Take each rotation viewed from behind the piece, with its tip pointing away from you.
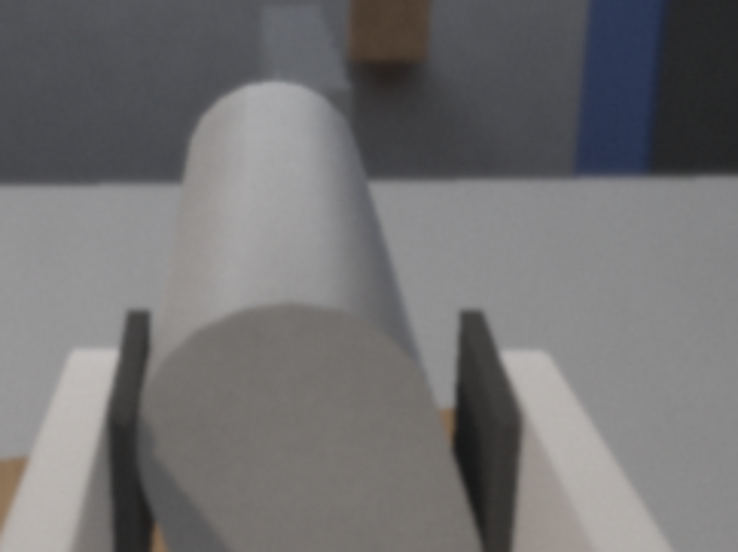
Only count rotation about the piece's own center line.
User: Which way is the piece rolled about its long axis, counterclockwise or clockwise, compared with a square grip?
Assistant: counterclockwise
